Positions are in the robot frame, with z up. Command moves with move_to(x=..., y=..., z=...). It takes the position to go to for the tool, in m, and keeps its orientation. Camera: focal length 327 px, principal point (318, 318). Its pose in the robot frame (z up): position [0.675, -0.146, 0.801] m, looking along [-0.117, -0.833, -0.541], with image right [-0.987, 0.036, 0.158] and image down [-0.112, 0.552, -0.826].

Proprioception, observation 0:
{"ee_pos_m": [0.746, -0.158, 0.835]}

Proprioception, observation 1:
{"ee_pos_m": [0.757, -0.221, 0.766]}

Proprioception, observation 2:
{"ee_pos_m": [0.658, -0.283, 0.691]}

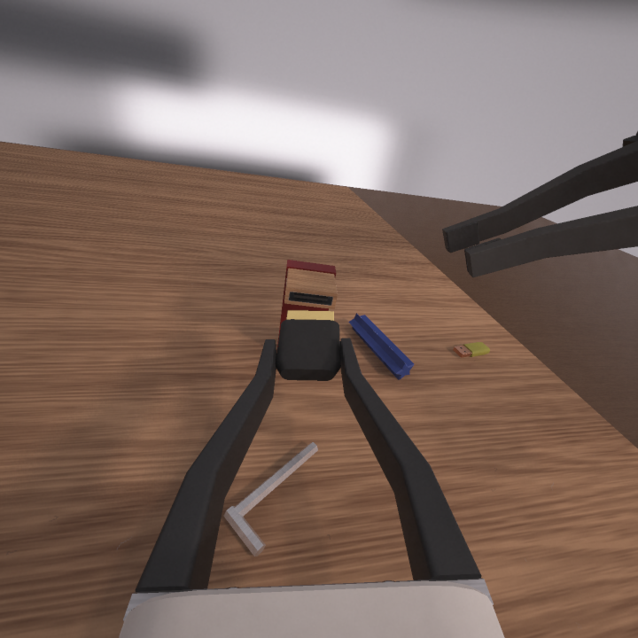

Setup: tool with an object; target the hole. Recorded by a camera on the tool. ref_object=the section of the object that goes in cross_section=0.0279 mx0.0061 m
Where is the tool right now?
[0.658, -0.283, 0.691]
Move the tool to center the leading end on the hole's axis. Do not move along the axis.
move_to(x=0.658, y=-0.283, z=0.692)
